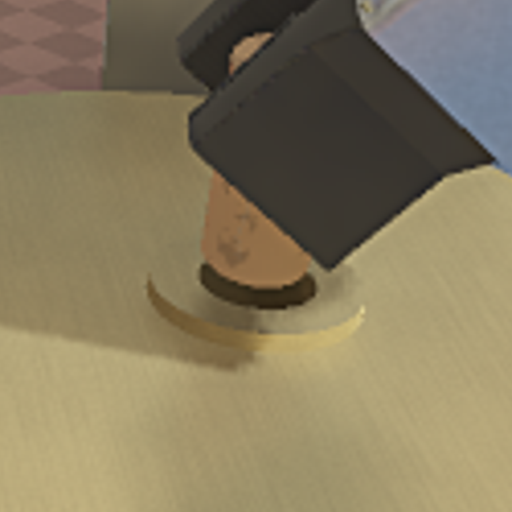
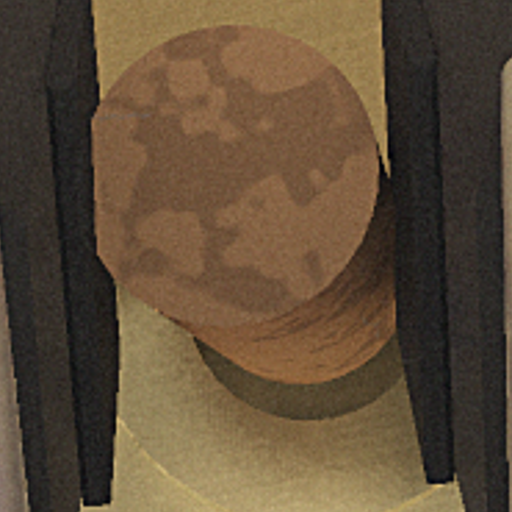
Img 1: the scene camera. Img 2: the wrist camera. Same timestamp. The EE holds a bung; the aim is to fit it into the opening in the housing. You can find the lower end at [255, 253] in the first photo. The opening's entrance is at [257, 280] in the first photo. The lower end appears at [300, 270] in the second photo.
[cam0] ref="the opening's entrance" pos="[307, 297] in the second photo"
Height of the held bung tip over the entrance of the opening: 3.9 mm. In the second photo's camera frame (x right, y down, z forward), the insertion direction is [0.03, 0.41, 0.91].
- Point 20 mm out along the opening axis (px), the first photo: [278, 137]
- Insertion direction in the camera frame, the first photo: [-0.09, 0.85, 0.53]
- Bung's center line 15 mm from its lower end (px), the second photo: [263, 221]
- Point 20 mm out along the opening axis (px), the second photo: [308, 215]
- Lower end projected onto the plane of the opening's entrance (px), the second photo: [300, 285]
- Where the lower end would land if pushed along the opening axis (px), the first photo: [251, 281]
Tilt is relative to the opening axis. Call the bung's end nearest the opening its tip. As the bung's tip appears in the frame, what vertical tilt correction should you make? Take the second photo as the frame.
Tip tilted down
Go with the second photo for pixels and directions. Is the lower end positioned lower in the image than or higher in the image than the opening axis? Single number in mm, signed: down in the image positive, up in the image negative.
-0.8
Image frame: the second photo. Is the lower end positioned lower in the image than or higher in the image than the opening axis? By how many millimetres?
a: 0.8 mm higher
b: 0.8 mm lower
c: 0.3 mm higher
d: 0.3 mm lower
a
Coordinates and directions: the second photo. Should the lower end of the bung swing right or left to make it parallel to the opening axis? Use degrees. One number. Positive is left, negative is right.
8.3
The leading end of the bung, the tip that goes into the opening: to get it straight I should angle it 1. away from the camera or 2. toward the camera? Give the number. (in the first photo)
2
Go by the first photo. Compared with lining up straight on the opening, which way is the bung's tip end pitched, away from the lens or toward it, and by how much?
Away from the lens, 8.0°
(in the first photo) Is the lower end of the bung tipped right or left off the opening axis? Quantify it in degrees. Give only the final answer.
3.8 degrees left
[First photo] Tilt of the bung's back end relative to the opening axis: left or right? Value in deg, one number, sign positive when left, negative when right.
-3.8
